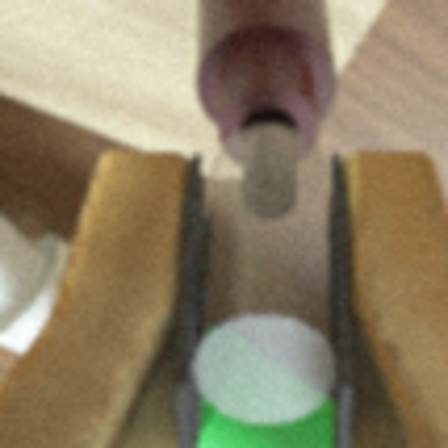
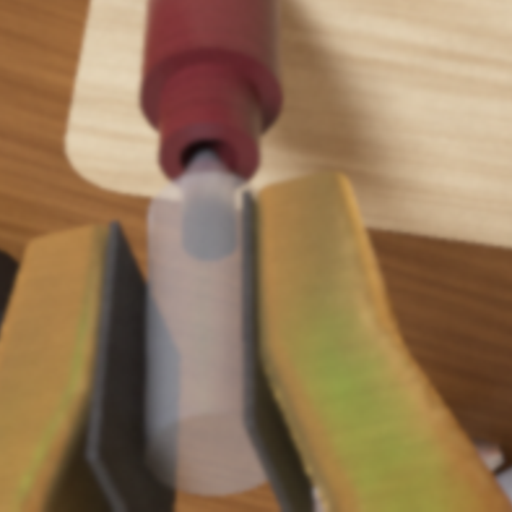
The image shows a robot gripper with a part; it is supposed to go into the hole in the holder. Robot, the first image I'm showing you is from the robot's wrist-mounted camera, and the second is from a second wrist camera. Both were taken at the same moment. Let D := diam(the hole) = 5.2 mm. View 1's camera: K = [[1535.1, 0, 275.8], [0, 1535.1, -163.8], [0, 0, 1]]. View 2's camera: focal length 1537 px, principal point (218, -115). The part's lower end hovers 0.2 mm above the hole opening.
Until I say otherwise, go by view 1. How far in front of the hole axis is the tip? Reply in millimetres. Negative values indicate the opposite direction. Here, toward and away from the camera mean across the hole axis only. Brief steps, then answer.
View 1: tip at (270, 132), hole at (268, 130)
View 2: tip at (207, 160), hole at (209, 158)
Let g be the gap along the axis, d the offset away from view 1's camera, and s the offset to the right in view 1
s ≈ 0.1 mm
In view 1 it looks 0.2 mm out along the axis: 0.58 g + 0.81 d = 0.2
In view 2 it looks 0.1 mm out along the axis: 0.74 g - 0.63 d + 0.24 s = 0.1
Solving: g = 0.2 mm, d = 0.1 mm
Answer: -0.1
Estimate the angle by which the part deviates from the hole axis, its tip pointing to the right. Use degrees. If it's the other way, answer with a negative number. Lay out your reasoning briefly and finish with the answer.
Tip at (270, 132)
20 mm back along its center line: (266, 290)
If it were straight, that would be at (277, 290)
The difference has a component of 11.0 px to the left
At about 13.34 px/mm, that's 11.0 / 13.34 = 0.8 mm
Its rear end leans asin(0.8 / 20) = 2° that way, so its tip points to the right
Answer: 2
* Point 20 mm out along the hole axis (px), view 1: (276, 287)
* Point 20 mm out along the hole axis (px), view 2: (203, 357)
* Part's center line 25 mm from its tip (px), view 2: (213, 415)
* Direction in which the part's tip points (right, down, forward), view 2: [-0.02, -0.60, 0.80]
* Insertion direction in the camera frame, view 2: [0.02, -0.61, 0.80]
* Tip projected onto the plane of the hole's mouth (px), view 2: (207, 158)
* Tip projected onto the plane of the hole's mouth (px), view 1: (270, 131)
